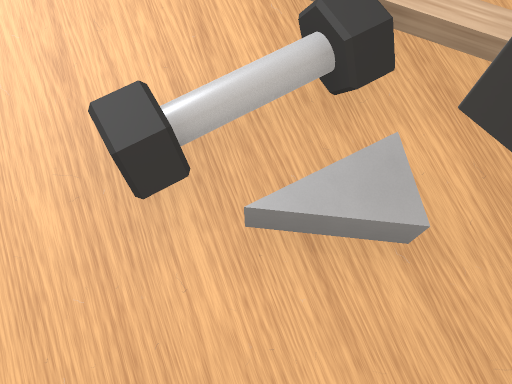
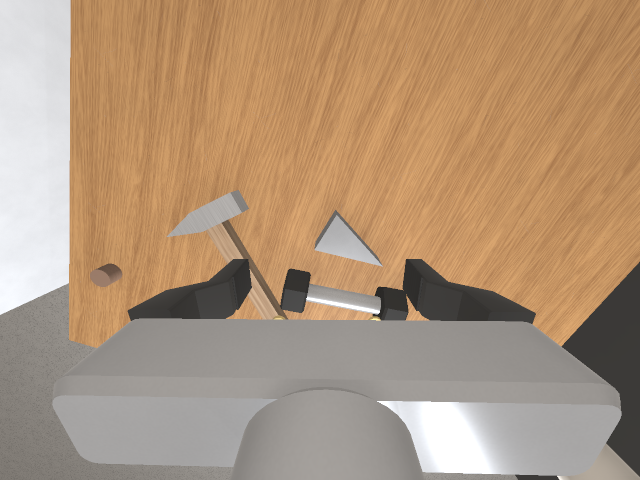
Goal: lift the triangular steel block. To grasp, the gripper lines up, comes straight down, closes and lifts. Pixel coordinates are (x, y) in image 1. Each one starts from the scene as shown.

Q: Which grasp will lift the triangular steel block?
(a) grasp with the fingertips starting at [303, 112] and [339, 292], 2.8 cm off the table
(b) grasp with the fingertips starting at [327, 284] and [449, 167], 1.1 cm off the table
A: (a)
